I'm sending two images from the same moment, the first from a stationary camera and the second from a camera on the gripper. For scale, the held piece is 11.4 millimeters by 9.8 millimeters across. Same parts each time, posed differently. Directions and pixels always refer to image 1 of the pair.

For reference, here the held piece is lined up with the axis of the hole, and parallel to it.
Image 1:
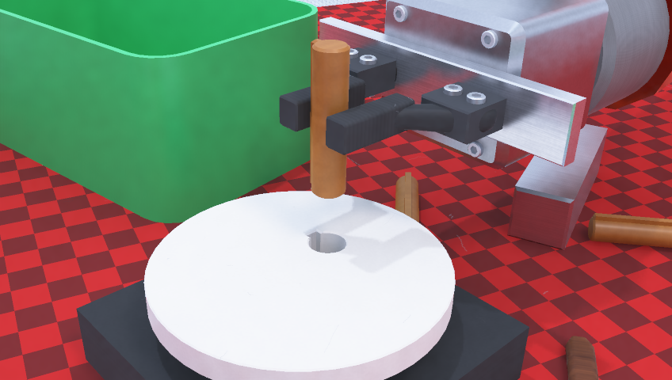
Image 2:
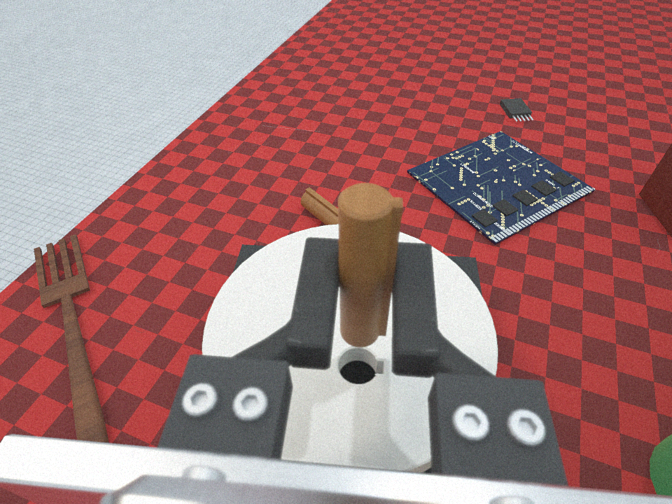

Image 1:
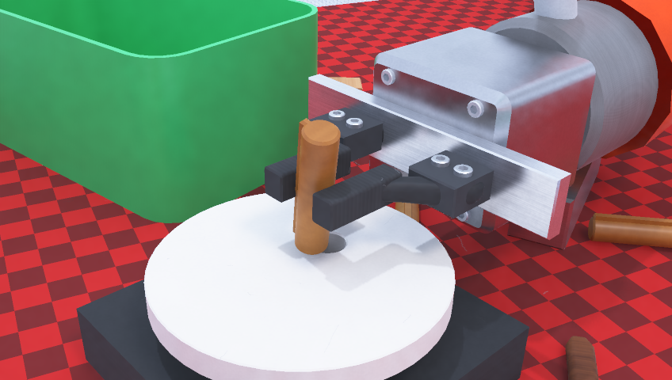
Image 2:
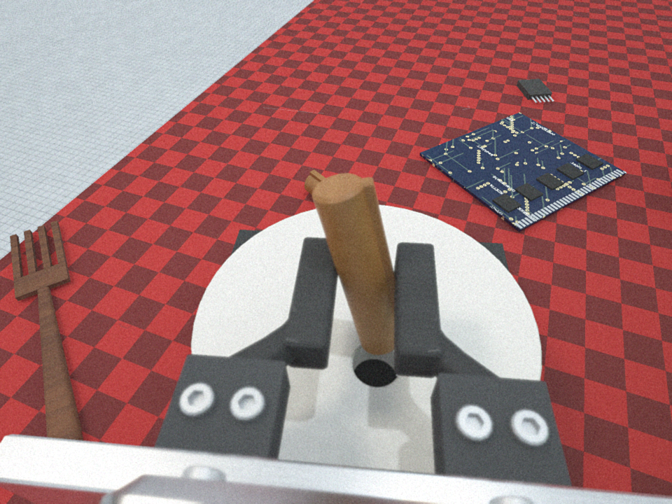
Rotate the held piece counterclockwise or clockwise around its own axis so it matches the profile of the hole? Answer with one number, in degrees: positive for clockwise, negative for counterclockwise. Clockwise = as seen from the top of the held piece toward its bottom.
5

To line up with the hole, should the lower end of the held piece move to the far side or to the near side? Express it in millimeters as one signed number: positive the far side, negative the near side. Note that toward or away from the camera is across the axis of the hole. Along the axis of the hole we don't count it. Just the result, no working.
3
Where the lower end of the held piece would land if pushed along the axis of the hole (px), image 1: (311, 247)

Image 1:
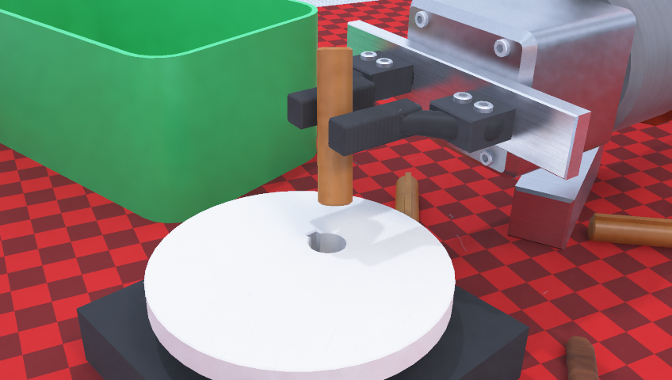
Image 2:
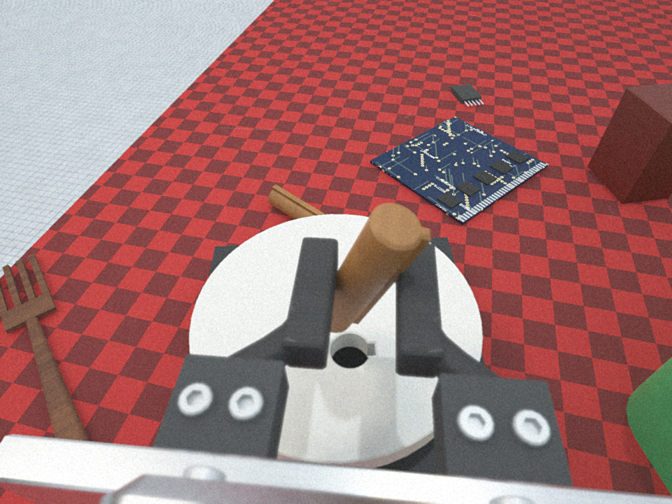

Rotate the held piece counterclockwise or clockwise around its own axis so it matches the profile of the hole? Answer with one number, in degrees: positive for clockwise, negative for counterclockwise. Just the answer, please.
-7

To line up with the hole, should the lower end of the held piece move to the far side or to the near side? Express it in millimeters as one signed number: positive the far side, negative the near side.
4
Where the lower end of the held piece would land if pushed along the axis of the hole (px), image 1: (334, 249)
